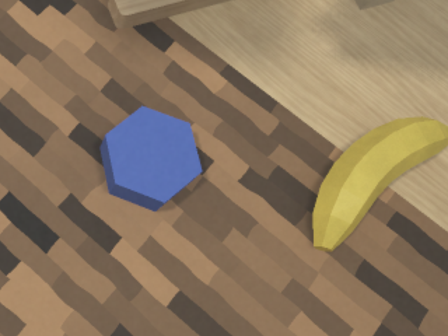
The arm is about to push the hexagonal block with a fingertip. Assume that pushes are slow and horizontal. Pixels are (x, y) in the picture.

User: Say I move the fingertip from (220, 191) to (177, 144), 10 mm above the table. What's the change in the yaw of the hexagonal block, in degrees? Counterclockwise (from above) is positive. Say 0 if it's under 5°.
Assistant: 34
